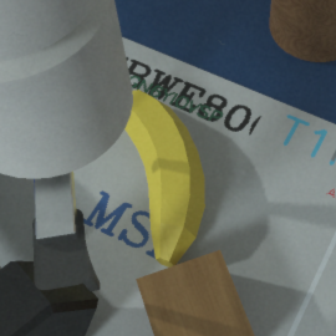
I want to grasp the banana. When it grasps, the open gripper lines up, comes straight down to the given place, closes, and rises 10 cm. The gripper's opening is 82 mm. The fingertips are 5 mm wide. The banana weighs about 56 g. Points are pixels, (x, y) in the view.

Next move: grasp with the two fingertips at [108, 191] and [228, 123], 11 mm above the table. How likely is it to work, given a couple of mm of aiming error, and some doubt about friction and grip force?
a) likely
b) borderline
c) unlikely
a
